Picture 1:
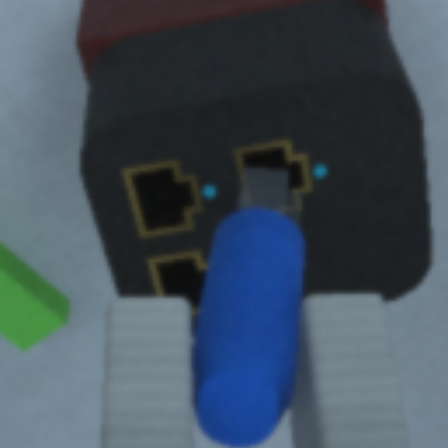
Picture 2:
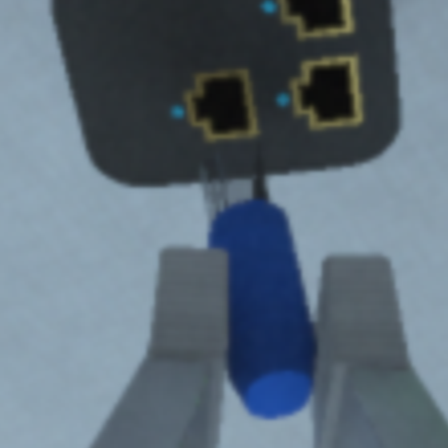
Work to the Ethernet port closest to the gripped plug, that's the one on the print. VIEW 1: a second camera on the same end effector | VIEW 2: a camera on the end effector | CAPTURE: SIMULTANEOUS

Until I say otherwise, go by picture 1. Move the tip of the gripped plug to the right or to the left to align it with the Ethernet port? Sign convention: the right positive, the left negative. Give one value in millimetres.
1
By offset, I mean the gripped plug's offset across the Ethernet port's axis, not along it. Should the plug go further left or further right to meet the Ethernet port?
right
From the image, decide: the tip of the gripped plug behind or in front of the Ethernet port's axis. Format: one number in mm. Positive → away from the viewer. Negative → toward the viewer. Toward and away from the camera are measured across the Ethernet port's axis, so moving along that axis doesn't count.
-5
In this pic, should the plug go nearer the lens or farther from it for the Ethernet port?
Farther
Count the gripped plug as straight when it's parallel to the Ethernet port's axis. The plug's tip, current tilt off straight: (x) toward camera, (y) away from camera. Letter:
y
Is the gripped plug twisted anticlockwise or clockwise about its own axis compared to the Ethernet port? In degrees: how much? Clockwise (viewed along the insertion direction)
clockwise, 11.7°
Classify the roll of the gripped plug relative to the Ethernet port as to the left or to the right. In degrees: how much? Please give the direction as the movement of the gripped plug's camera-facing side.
right, 11.7°
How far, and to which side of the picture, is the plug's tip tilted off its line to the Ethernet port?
7.8° to the right
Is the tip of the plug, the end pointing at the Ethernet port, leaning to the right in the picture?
Yes
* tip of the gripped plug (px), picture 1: (264, 202)
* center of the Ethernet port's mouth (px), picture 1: (268, 179)
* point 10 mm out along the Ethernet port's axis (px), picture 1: (274, 216)
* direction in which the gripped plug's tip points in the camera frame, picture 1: [0.16, -0.38, 0.91]
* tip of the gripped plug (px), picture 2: (234, 168)
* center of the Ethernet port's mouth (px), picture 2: (226, 105)
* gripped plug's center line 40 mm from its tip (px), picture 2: (271, 358)
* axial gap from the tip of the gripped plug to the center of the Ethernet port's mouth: 12 mm
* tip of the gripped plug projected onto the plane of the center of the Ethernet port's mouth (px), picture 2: (235, 125)
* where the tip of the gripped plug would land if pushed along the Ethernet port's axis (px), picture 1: (258, 158)
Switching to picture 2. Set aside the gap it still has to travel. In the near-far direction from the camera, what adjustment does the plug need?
Move it nearer the camera.
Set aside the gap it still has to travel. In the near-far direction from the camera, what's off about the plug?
It's too far from the camera.
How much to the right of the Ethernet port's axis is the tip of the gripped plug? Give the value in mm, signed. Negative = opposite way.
2
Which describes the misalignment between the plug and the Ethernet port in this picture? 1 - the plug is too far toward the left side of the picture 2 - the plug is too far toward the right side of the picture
2
